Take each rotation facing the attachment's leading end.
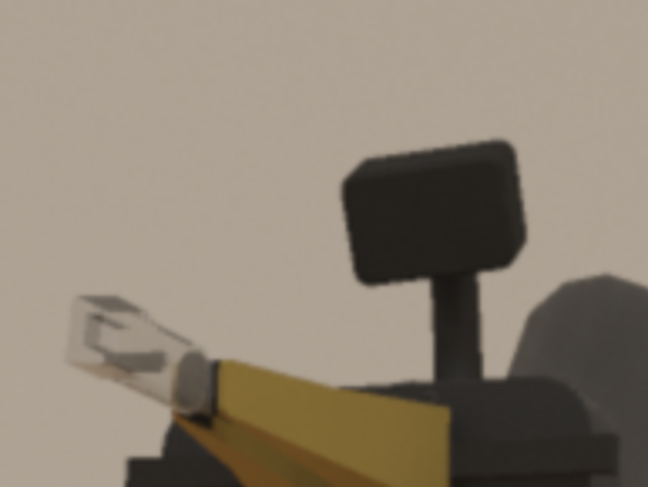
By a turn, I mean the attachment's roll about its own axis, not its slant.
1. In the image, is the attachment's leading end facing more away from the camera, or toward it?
toward
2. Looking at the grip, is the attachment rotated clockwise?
yes
